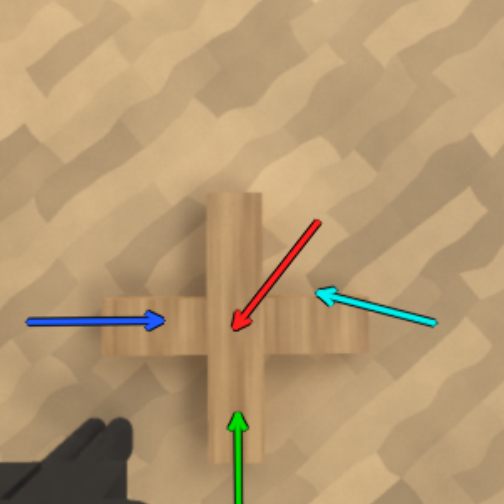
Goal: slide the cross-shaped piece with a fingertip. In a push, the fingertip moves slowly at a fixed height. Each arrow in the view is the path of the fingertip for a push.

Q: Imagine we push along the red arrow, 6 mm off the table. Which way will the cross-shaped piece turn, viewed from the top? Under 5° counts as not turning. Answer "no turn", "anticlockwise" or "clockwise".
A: no turn
